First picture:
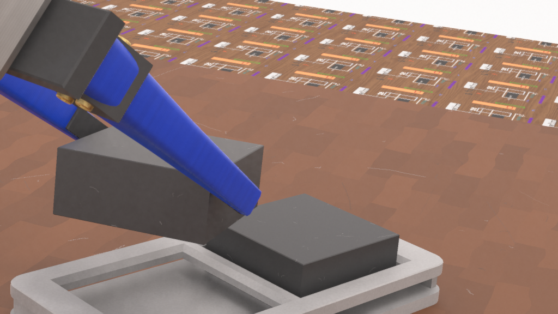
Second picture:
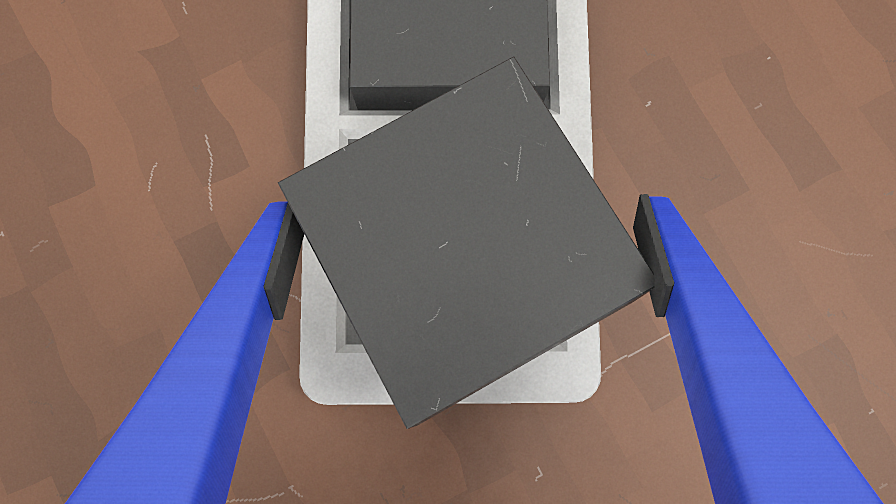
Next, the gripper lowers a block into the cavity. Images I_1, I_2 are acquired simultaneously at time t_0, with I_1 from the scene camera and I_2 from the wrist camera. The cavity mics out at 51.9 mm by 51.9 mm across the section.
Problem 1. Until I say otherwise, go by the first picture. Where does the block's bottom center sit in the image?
(159, 210)

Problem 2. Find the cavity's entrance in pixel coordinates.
(171, 290)

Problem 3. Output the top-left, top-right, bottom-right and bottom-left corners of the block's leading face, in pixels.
(52, 214), (120, 180), (257, 207), (204, 245)

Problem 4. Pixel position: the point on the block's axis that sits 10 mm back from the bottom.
(162, 179)

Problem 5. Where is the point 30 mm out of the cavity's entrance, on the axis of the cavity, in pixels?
(176, 203)

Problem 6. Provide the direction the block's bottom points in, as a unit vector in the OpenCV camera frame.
[-0.11, 0.97, 0.23]

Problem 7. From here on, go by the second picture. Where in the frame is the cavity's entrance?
(450, 237)

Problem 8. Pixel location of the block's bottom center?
(465, 257)

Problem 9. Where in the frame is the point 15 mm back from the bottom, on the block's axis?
(464, 239)

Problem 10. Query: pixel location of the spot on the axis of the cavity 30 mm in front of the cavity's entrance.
(452, 214)

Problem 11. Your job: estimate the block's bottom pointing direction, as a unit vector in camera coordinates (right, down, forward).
[0.04, 0.22, 0.97]

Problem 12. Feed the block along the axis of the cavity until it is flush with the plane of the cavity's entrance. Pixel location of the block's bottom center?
(461, 273)

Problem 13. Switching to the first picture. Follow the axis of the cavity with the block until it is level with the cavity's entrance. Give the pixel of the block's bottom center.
(154, 299)

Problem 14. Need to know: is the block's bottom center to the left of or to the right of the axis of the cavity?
left

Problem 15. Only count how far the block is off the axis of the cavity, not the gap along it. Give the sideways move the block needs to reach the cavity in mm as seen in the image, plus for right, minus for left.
+5.2 mm

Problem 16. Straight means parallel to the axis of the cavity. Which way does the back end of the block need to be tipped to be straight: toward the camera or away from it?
The back end needs to be tipped toward the camera.

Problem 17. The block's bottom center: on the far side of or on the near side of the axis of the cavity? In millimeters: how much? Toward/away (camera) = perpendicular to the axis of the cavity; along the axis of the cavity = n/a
near side, 7.6 mm

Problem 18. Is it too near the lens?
Yes

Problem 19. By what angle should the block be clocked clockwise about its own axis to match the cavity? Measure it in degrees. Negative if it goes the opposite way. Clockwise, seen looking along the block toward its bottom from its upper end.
28.8

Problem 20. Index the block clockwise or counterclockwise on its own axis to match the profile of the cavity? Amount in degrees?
clockwise, 28.8°

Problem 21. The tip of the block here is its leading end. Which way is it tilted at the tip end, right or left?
left

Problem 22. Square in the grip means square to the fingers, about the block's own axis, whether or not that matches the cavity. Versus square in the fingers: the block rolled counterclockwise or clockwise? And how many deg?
counterclockwise, 29.0°
